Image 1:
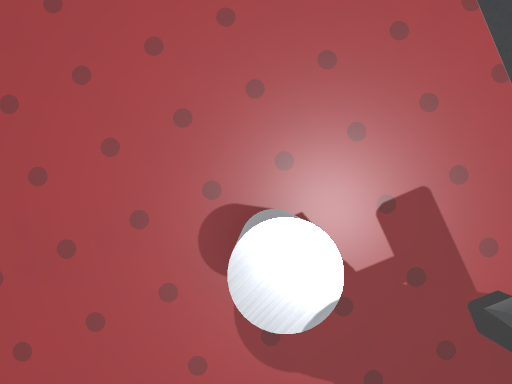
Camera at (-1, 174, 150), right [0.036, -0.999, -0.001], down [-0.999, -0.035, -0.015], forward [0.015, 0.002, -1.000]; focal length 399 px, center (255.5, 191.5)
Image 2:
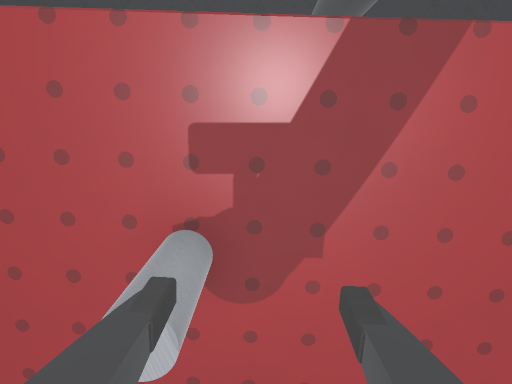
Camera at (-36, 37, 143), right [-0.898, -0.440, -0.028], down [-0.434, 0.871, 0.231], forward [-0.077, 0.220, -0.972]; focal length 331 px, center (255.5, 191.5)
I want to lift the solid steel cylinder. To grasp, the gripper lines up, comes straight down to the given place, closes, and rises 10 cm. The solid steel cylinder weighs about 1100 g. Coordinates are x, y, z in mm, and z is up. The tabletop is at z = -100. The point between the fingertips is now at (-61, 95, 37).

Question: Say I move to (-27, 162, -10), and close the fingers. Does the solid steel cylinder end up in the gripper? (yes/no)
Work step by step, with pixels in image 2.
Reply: Open fingertips: (92, 320) and (200, 325)
Their height above the table: 90 mm
Way in: clear.
The fingers overlap it by 16 mm from their tips.
Width at the pads: 41 mm
Once gripped, the pads press on it head-on.
Weight: about 1100 g
Center of mass: (167, 289), 1 mm horizontally from the middle of where it's gripped
The pads can hold that.
Answer: yes

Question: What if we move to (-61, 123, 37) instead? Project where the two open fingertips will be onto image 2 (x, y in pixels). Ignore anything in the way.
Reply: (147, 351) and (301, 359)

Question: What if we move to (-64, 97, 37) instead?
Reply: (182, 298) and (344, 306)

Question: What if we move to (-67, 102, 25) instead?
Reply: (192, 295) and (337, 302)

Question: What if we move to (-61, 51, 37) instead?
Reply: (227, 185) and (404, 192)

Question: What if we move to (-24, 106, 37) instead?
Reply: (68, 273) and (230, 281)

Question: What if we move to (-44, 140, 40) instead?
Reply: (86, 373) and (240, 381)

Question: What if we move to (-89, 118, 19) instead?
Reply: (225, 337) and (360, 344)
